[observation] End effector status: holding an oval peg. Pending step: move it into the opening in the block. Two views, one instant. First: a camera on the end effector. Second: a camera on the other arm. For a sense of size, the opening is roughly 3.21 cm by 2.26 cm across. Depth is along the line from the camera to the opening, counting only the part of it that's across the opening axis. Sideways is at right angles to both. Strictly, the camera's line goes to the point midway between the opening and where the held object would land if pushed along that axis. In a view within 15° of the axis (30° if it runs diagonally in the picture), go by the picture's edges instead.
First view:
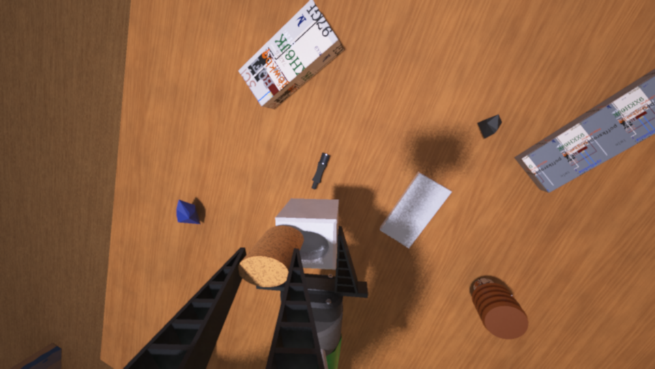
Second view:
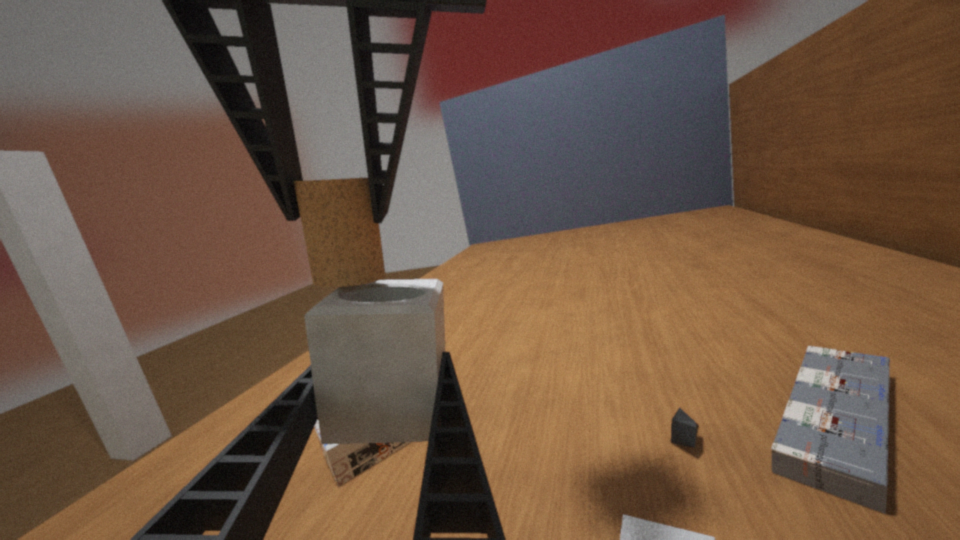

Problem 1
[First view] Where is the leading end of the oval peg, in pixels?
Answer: [283, 238]
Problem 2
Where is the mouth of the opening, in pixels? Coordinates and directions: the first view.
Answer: [306, 246]
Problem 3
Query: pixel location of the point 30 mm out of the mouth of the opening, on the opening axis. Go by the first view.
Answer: [298, 270]
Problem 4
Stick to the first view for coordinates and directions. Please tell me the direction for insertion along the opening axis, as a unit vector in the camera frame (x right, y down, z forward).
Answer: [0.07, -0.21, 0.97]
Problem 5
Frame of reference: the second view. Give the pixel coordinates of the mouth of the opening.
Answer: [383, 292]
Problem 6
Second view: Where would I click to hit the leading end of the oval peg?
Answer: [349, 279]
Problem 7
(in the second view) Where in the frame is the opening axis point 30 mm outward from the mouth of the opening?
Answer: [377, 213]
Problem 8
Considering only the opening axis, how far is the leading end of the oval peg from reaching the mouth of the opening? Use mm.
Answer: 3.4 mm
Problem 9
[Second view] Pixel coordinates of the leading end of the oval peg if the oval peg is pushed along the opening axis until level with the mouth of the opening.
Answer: [350, 287]
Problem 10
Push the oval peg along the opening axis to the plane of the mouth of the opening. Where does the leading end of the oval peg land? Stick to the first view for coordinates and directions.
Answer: [285, 236]
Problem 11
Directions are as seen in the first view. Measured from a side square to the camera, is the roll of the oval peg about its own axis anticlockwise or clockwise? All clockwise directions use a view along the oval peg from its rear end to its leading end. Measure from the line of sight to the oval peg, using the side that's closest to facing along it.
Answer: Anticlockwise
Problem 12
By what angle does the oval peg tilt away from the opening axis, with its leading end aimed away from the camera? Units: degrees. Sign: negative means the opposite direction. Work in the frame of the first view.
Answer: -3.0
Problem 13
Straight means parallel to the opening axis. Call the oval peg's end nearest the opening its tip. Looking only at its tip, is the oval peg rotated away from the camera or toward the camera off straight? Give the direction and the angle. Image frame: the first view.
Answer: Toward the camera, 3.0°
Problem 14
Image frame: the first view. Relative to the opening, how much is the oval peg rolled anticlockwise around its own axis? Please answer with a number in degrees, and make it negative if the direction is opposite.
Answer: 0.6
